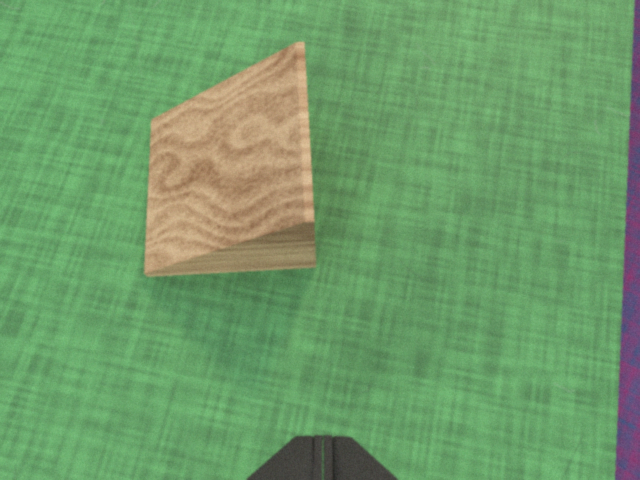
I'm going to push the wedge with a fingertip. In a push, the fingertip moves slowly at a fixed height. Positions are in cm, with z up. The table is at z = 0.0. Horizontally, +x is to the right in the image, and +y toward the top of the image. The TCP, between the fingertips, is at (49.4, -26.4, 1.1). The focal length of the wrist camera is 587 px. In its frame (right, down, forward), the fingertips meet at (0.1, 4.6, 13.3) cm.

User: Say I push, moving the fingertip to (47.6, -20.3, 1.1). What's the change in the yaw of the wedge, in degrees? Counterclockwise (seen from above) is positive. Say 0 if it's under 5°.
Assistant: 0

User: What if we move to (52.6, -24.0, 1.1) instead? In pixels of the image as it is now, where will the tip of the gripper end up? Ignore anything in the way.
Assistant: (459, 337)
